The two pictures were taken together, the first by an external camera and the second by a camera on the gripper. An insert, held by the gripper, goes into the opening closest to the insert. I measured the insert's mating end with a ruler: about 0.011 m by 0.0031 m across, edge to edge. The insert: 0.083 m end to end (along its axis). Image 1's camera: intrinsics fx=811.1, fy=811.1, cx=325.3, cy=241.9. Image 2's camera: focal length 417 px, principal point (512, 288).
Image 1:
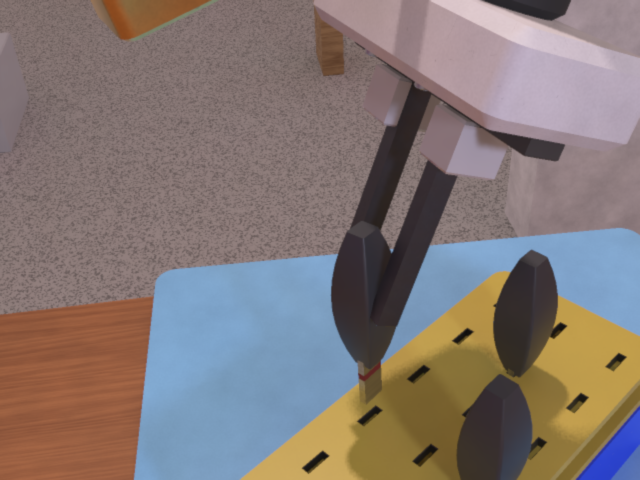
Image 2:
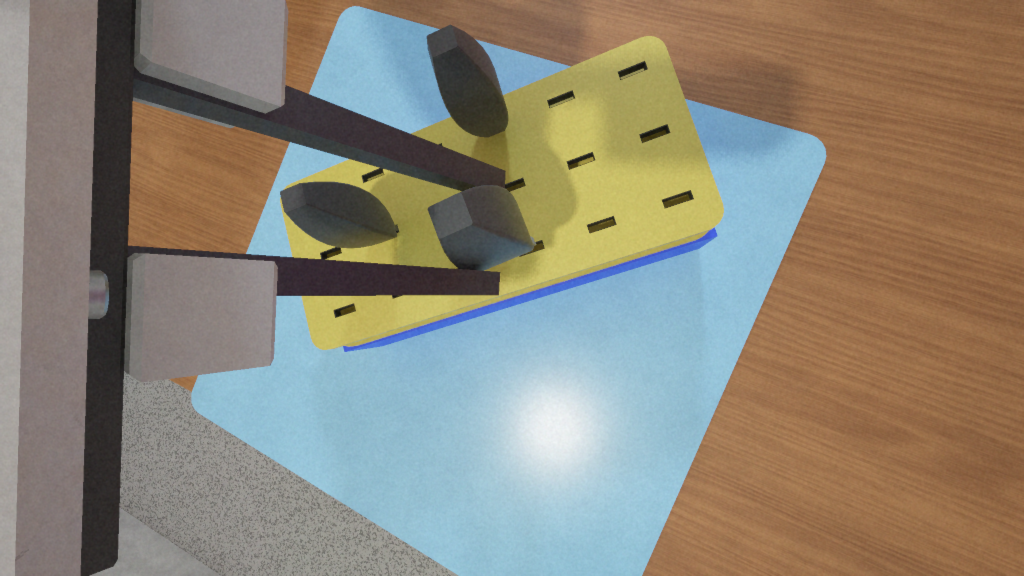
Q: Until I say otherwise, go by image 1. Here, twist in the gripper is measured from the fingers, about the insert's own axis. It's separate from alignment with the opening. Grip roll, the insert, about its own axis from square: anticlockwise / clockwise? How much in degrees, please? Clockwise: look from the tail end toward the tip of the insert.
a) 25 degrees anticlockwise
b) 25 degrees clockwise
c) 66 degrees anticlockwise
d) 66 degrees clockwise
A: a
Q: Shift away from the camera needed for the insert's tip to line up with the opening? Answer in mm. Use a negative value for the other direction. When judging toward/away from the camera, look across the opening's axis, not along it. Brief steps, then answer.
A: Image 1: tip at (371, 396), opening at (369, 415)
Image 2: tip at (523, 246), opening at (530, 248)
Let g be the gap along the axis, d the offset away from image 1's camera, and s the offset to the right in image 1
s ≈ 0.6 mm
In image 1 it looks 8.0 mm out along the axis: 0.65 g + 0.76 d = 8.0
In image 2 it looks 1.4 mm across the axis (down is positive): 0.99 d + 0.17 s = 1.4
Solving: g = 10.8 mm, d = 1.3 mm
So: -1.3
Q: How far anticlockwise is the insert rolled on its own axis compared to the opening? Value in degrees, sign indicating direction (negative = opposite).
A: 4
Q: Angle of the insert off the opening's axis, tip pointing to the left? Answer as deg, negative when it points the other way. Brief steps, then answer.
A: Tip at (371, 396)
50 mm back along its center line: (366, 301)
If it were straight, that would be at (370, 306)
The difference has a component of 3.9 px to the left
At about 2.64 px/mm, that's 3.9 / 2.64 = 1.5 mm
Its tail end leans asin(1.5 / 50) = 2° that way, so its tip points to the right
So: -2
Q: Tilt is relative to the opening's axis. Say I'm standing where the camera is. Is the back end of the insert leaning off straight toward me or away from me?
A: Away
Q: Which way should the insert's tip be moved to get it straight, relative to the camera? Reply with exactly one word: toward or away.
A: away
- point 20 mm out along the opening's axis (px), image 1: (369, 383)
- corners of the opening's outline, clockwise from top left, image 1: (357, 421), (375, 406), (381, 410), (363, 425)
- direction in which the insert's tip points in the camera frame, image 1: [0.07, 0.83, 0.56]
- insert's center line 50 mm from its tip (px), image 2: (490, 232)
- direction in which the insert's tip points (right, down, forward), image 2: [0.23, -0.01, 0.97]
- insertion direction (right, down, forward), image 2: [0.22, 0.06, 0.97]
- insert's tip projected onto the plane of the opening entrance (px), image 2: (528, 250)
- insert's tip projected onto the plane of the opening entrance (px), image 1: (371, 413)
